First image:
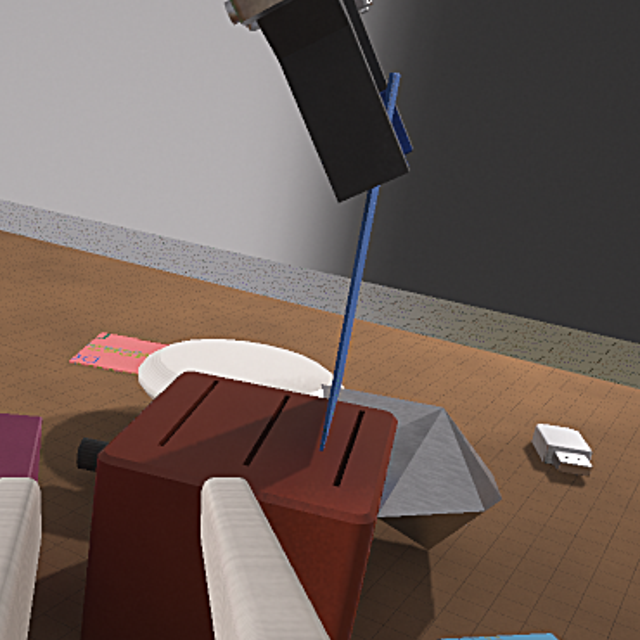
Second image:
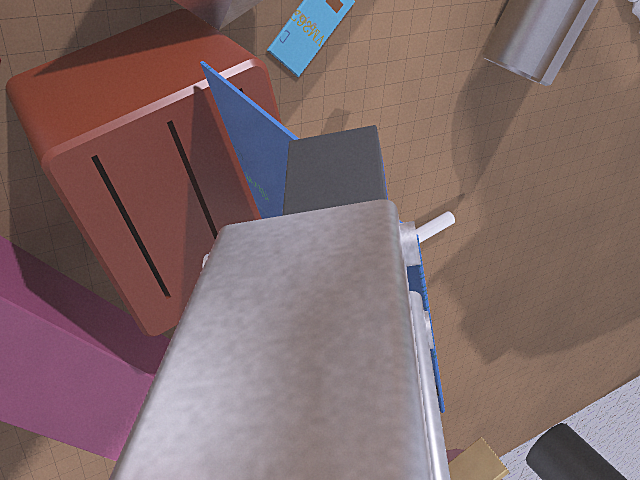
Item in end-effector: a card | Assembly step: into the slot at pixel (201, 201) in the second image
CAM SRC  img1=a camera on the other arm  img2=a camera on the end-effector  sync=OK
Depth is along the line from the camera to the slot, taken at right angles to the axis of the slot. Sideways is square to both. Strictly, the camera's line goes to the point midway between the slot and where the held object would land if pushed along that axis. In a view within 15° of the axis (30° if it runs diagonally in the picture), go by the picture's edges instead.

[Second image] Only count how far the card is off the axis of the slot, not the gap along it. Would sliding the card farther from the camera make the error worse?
No
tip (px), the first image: (331, 414)
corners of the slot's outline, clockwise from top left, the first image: (284, 395), (290, 396), (249, 464), (243, 463)
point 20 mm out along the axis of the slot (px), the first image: (281, 353)
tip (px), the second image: (234, 147)
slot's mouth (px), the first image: (268, 426)
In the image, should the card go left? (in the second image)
Yes
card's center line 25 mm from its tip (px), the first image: (348, 324)
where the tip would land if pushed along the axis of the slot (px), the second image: (231, 144)
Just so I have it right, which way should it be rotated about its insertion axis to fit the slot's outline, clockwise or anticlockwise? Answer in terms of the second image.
Clockwise
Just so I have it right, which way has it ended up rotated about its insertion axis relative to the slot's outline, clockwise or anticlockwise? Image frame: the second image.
Anticlockwise
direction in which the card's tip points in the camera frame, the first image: [-0.10, 0.93, 0.35]
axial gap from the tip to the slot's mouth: 2.2 mm
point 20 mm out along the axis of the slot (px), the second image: (230, 236)
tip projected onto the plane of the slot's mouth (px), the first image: (329, 422)
